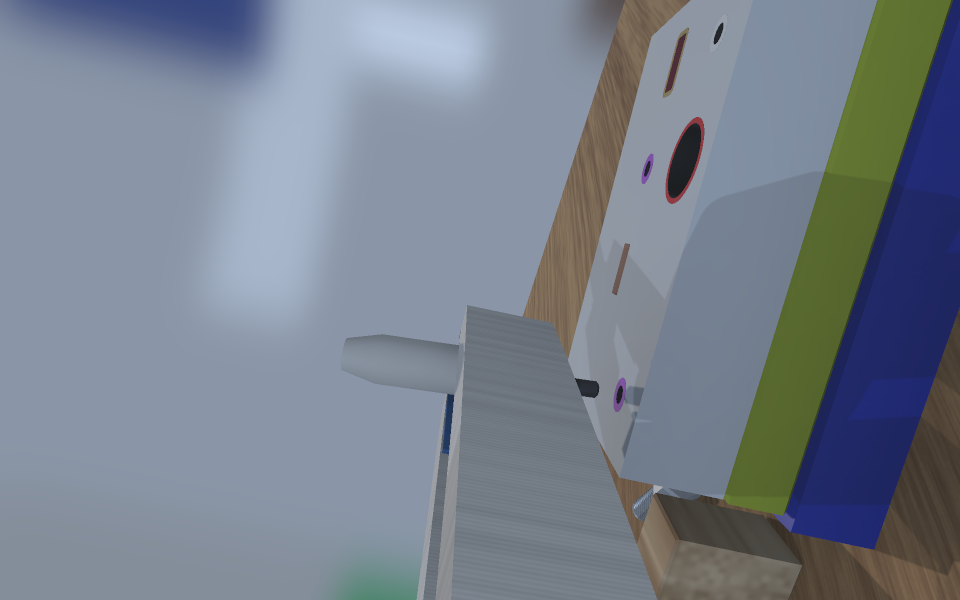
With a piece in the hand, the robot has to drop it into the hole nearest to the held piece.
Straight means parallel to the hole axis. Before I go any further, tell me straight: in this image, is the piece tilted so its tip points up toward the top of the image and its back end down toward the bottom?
Yes
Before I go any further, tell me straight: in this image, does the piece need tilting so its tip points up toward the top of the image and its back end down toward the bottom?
No
